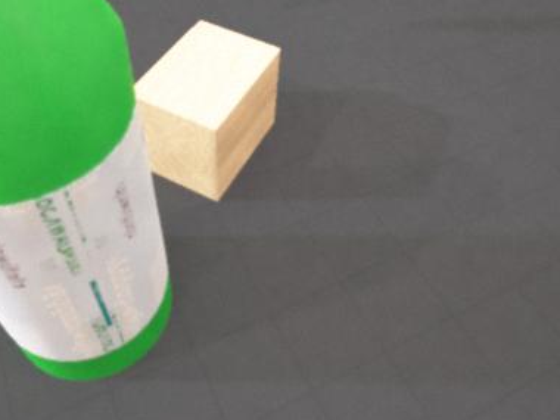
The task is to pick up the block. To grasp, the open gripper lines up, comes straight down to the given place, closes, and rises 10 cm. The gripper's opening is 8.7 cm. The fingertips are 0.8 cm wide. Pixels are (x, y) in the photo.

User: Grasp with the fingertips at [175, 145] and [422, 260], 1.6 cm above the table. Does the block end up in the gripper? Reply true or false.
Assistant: false
